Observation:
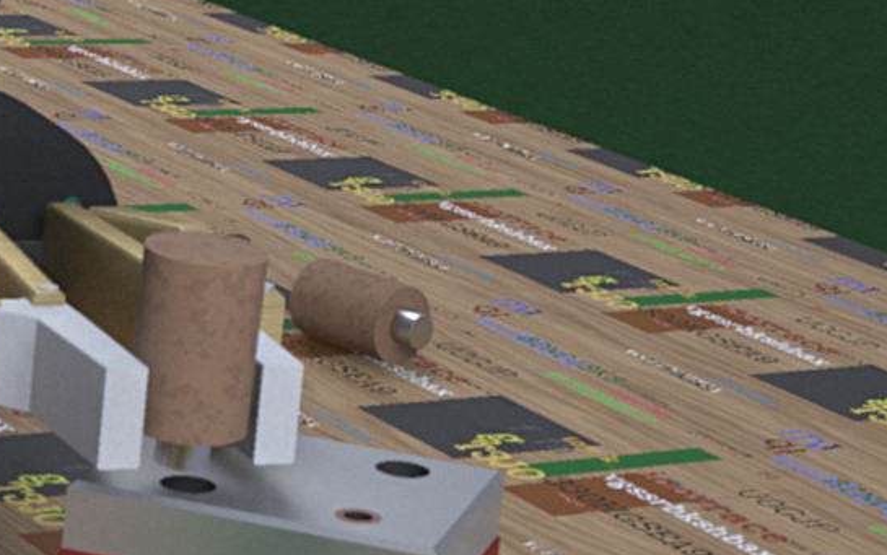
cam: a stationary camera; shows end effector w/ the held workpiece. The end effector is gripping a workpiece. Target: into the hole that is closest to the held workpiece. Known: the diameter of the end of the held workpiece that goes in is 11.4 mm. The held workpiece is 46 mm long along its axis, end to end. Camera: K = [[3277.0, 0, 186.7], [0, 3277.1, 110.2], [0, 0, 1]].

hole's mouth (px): (188, 484)
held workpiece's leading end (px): (181, 462)
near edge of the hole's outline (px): (187, 493)
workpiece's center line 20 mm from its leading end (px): (192, 370)
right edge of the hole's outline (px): (216, 487)
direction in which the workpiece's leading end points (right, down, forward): [-0.11, 0.97, 0.23]
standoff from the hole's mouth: 5 mm
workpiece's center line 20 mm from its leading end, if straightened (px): (190, 368)
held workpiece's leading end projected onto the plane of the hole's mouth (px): (178, 485)
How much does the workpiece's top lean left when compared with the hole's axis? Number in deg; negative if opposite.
-1
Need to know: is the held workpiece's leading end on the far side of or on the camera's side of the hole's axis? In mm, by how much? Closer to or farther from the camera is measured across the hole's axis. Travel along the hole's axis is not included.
1 mm to the camera's side
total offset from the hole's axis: 2 mm
